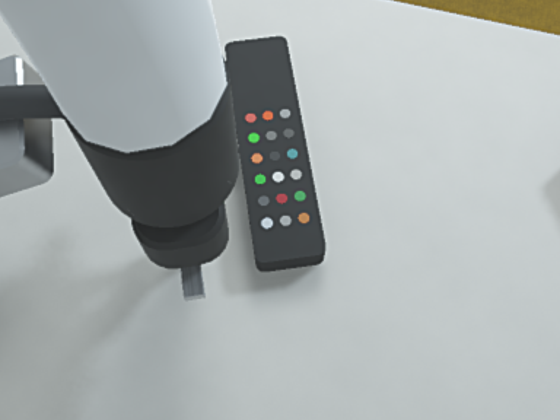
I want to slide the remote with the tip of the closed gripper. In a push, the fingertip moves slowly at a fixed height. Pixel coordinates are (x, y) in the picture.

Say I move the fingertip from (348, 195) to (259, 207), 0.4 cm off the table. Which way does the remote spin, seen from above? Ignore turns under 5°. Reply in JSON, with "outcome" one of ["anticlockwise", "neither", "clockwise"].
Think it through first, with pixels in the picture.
In the picture, it goes mostly left.
The center of mass is at (272, 147).
The push's line passes below the center of mass.
Pushing left, below the center of mass, turns it clockwise.
Answer: {"outcome": "clockwise"}
